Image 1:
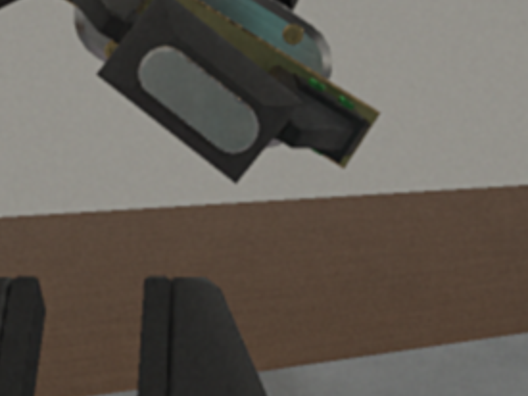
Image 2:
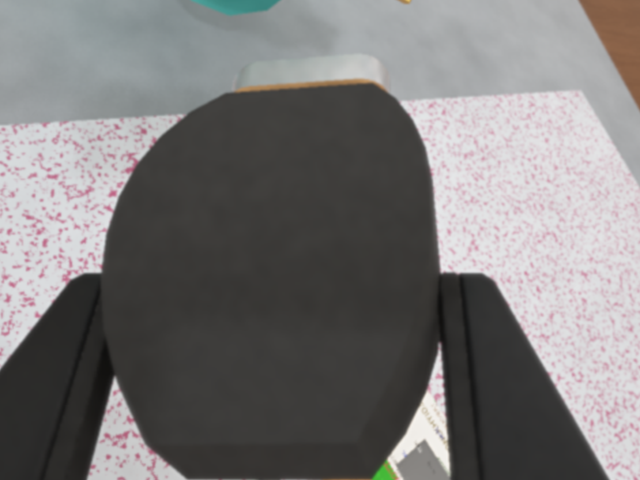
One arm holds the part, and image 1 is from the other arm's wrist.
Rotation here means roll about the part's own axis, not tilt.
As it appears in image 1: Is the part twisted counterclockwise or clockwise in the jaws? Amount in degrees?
clockwise, 7°
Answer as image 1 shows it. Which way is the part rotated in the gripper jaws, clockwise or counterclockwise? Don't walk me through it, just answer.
clockwise
